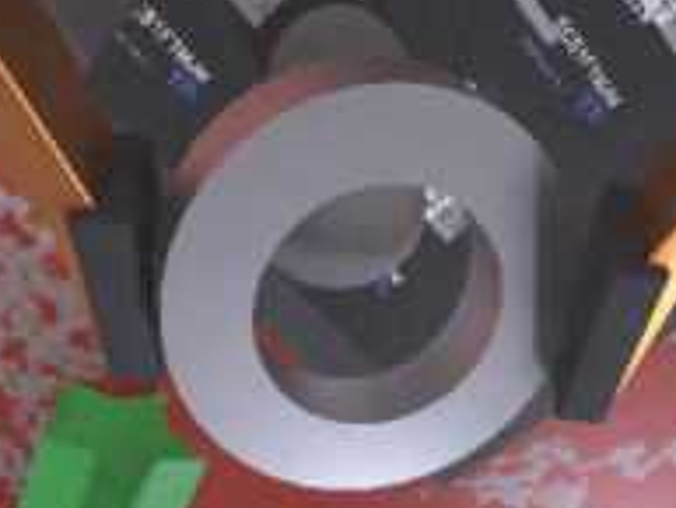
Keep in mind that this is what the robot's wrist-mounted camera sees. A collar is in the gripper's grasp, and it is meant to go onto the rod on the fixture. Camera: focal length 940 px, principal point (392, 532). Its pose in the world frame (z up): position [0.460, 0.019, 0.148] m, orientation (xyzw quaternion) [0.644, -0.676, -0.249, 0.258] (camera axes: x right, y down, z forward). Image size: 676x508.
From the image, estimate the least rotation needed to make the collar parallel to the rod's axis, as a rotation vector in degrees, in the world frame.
[-15, -1, 0]
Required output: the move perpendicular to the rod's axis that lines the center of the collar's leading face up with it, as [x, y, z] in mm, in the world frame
[2.3, 2.8, 0.0]
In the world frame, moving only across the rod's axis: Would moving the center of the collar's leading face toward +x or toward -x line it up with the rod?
+x
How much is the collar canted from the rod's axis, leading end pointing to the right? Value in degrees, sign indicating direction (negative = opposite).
-14
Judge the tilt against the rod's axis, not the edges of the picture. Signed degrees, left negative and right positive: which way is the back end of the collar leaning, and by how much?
+14°
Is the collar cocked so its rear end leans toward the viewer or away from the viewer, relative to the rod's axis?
Toward
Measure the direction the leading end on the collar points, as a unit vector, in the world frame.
[-0.02, 0.25, -0.97]
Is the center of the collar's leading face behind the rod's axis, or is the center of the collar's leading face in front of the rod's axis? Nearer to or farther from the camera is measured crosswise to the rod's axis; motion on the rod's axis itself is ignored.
Behind
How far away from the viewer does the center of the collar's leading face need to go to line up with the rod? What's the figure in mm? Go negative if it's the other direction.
-2.0
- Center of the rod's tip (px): (335, 210)
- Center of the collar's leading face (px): (356, 273)
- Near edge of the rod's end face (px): (336, 130)
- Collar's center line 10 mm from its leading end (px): (378, 309)
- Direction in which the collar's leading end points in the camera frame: [-0.28, -0.62, 0.73]
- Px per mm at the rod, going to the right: 7.5
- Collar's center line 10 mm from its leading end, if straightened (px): (356, 313)
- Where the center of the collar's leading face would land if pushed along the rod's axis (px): (356, 225)
